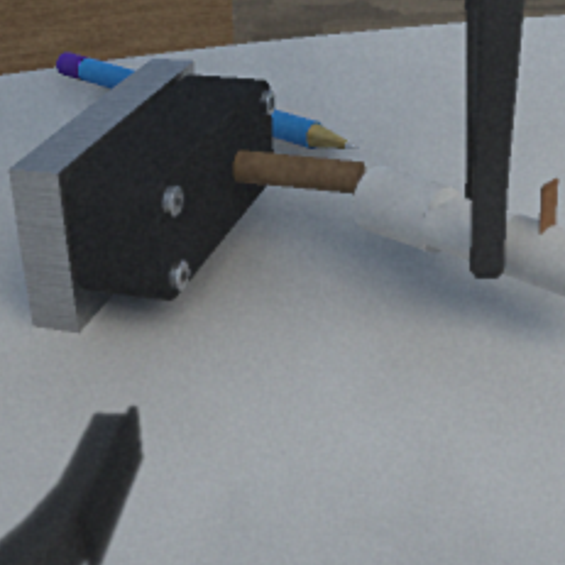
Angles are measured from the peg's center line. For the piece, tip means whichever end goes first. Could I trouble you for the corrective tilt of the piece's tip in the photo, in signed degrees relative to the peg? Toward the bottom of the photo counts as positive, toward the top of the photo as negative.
+10°
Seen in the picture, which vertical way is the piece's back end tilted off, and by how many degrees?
Down, 10°
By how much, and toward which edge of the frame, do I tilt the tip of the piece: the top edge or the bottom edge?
10° toward the bottom edge
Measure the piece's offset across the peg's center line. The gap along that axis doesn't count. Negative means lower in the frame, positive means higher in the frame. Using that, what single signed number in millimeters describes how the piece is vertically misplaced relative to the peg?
-4.0 mm
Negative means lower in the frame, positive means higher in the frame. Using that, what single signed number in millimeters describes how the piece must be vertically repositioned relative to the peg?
+4.0 mm
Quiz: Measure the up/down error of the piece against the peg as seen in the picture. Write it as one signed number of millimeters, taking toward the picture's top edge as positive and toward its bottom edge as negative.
-4.0 mm
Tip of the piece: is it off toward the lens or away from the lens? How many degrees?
Away from the lens, 24°
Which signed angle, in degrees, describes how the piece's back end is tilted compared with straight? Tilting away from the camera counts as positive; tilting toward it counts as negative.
-24°
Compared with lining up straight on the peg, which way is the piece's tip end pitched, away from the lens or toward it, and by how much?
Away from the lens, 24°
